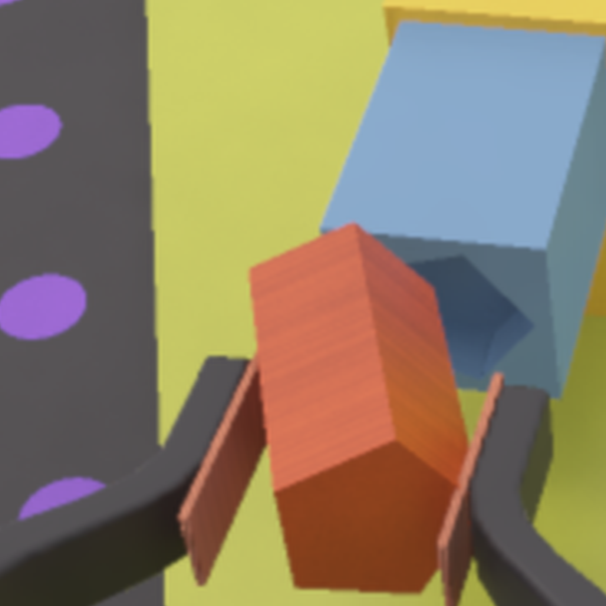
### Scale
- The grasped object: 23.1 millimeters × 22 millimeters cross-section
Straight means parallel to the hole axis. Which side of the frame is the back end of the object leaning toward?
Right

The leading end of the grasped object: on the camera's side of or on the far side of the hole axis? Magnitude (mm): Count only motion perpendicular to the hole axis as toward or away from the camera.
11.0 mm to the camera's side

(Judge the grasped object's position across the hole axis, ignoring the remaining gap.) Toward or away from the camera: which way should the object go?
Away from the camera

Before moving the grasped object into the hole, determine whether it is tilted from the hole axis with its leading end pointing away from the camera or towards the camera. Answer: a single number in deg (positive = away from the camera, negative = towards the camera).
17

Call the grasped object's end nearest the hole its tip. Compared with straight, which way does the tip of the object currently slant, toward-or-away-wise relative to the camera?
Away from the camera

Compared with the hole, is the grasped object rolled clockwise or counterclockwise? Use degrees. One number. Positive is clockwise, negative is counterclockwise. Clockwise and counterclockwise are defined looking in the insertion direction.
0

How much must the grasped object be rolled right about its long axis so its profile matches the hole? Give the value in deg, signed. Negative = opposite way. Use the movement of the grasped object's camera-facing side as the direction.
0

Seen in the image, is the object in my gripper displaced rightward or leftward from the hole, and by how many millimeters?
Leftward, 13.6 mm

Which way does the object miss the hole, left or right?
left
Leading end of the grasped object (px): (336,303)
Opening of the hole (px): (444,316)
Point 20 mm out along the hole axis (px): (408,428)
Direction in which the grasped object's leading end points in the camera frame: [-0.21, -0.63, 0.75]
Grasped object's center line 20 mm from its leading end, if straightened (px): (292,422)
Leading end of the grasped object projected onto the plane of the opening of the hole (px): (364,228)
